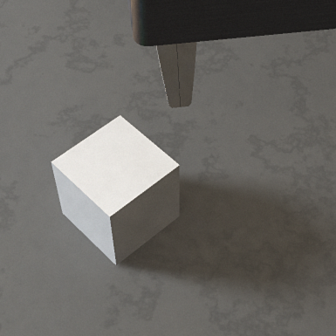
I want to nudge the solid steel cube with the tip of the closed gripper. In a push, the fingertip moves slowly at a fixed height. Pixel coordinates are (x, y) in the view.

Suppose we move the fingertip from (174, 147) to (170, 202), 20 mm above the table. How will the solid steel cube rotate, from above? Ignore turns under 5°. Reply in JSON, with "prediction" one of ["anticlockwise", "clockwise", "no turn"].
{"prediction": "clockwise"}
